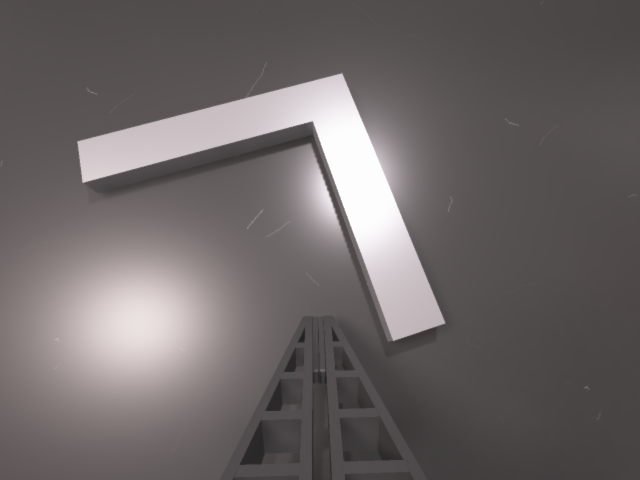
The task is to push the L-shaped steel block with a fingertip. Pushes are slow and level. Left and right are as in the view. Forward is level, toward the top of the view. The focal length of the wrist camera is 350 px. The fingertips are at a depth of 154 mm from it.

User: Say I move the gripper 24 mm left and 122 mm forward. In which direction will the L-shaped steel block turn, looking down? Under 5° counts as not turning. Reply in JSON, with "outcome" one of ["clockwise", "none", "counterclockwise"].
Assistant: {"outcome": "none"}
